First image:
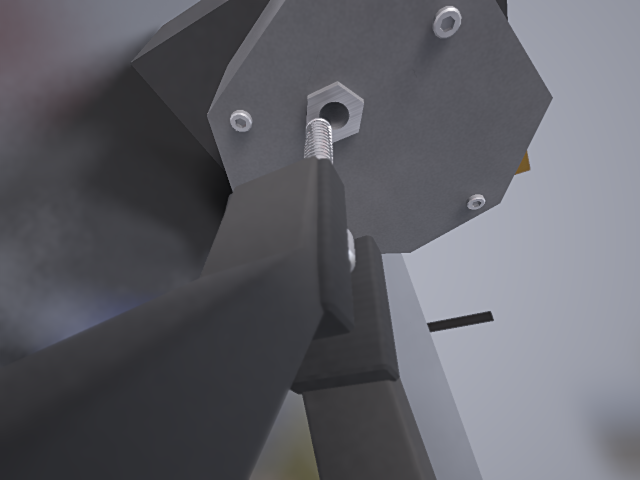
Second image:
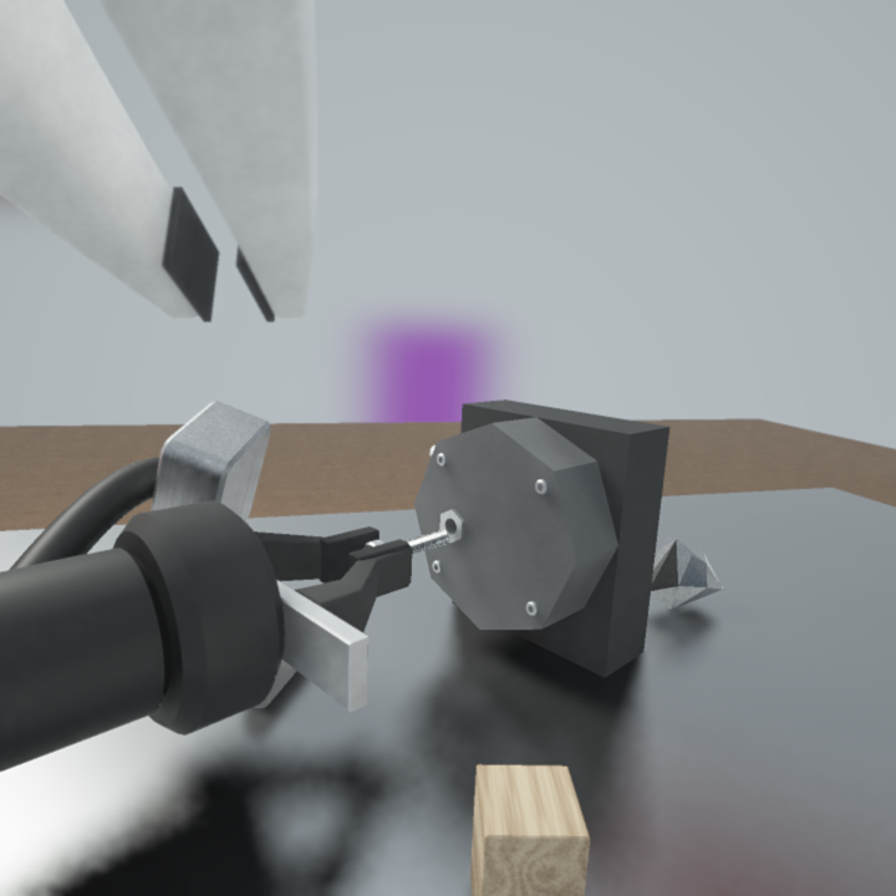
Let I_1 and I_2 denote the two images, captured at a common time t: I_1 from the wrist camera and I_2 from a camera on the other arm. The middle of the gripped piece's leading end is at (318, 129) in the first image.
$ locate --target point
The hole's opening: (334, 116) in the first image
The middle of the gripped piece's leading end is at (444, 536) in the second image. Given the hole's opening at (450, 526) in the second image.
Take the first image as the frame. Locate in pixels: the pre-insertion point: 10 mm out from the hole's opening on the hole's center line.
(335, 141)
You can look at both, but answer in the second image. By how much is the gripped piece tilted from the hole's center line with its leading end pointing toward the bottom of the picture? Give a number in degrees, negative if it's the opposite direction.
0
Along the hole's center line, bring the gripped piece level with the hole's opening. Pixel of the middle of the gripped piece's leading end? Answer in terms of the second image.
(450, 535)
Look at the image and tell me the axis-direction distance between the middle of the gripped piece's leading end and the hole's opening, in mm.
3.0
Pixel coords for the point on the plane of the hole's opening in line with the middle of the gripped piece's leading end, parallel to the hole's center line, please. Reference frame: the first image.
(318, 122)
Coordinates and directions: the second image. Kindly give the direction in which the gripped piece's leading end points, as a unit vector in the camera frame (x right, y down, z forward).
[0.71, -0.11, 0.69]
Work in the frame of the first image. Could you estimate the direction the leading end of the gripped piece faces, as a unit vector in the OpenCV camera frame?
[0.00, -0.77, 0.64]
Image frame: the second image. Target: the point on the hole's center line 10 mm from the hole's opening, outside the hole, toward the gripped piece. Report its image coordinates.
(432, 531)
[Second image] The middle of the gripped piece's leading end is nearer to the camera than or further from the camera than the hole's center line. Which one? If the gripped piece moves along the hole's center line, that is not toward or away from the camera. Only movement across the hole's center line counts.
Further
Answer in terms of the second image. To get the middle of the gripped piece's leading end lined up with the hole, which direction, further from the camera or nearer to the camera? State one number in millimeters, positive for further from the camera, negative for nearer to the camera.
-1.8
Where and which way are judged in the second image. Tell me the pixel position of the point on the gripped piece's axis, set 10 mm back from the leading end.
(426, 542)
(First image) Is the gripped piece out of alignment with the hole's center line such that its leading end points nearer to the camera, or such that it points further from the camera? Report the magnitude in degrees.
0°
